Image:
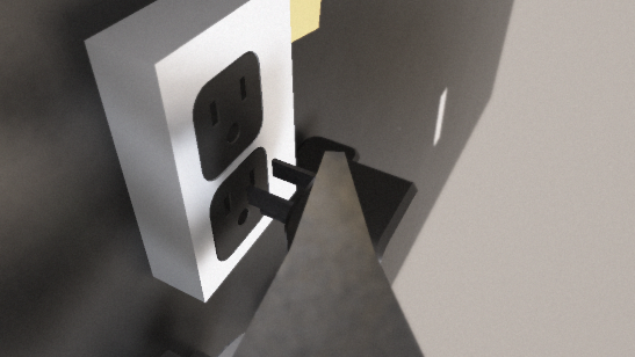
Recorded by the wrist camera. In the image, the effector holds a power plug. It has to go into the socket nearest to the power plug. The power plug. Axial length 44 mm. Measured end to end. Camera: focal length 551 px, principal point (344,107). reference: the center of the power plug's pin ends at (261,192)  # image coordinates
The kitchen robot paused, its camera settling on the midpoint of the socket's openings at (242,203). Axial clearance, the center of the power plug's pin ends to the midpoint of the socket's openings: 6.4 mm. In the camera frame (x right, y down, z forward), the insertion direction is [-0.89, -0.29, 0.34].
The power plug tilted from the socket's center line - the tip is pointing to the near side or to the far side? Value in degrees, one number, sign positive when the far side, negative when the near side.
0

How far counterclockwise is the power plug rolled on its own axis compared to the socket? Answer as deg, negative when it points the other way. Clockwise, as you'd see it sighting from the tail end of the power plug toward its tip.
0

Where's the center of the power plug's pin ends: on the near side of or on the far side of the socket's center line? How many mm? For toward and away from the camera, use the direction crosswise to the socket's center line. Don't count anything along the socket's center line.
Near side, 4 mm

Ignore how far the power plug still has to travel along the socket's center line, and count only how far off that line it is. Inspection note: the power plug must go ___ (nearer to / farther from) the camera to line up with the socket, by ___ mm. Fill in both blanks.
Farther from, 4 mm

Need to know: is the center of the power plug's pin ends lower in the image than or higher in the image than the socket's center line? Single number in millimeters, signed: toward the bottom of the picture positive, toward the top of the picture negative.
-5

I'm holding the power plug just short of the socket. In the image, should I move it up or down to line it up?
down

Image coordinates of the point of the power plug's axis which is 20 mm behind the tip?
(321,216)

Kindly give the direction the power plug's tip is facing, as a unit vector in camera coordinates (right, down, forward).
[-0.89, -0.29, 0.35]

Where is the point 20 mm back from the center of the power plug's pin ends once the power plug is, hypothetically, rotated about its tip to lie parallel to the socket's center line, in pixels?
(321,216)

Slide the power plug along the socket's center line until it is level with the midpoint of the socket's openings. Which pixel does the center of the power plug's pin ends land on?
(244,185)
